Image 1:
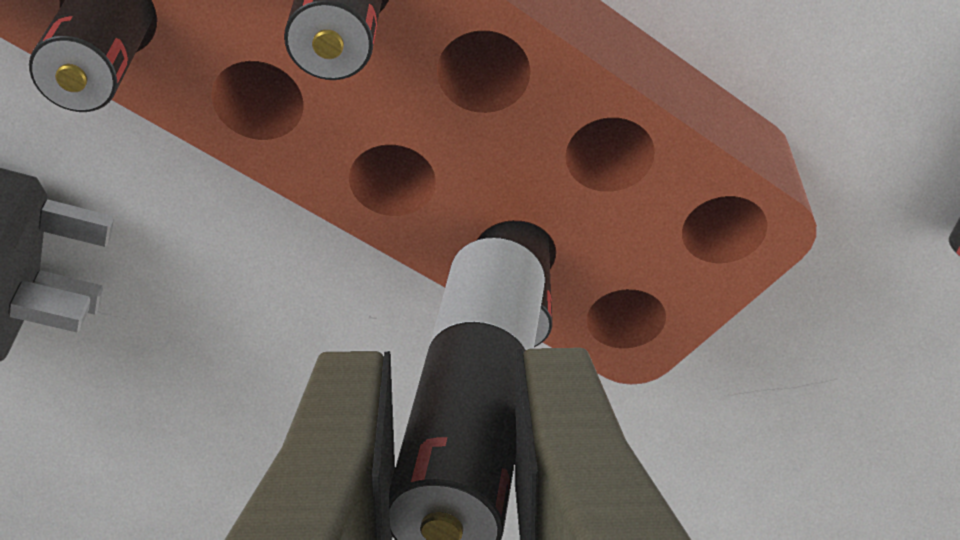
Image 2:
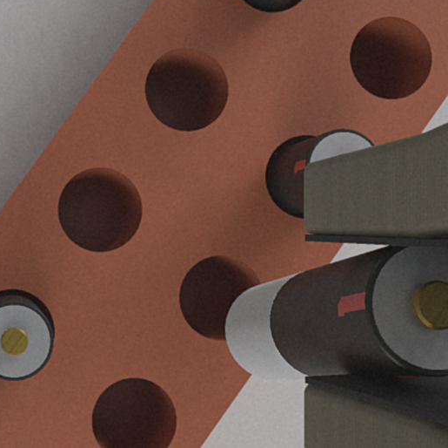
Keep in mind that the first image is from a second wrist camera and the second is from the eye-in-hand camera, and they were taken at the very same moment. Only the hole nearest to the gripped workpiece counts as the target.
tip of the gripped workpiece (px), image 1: (497,276)
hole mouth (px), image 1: (483,72)
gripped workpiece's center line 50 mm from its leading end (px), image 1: (442,525)
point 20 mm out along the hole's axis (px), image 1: (482,131)
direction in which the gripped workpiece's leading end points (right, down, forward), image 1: [0.14, -0.58, 0.80]
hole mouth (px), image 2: (221,297)
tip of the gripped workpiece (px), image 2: (271,331)
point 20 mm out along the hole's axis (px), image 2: (245,302)
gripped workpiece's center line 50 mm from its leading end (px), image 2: (433,305)
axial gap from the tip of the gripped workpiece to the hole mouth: 53.3 mm
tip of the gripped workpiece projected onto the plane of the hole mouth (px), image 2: (199,312)
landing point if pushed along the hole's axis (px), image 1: (498,93)

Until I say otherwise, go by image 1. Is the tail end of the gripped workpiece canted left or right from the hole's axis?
left

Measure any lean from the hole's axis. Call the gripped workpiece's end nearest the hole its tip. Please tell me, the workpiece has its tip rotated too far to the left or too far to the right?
Too far to the right.

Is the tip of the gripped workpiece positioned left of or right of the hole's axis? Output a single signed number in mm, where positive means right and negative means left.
2.9

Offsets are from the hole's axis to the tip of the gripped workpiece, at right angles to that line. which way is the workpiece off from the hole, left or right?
right

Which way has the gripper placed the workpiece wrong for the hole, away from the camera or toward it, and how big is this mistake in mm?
Away from the camera, 4.5 mm.

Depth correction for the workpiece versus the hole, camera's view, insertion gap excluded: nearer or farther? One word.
nearer

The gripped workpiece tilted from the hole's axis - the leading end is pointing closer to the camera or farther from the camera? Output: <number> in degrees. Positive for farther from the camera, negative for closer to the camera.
4

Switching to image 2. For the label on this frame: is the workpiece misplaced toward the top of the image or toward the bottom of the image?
Bottom

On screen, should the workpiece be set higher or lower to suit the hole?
higher

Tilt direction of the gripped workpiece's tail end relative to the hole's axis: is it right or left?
right

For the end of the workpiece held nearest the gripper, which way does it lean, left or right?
right
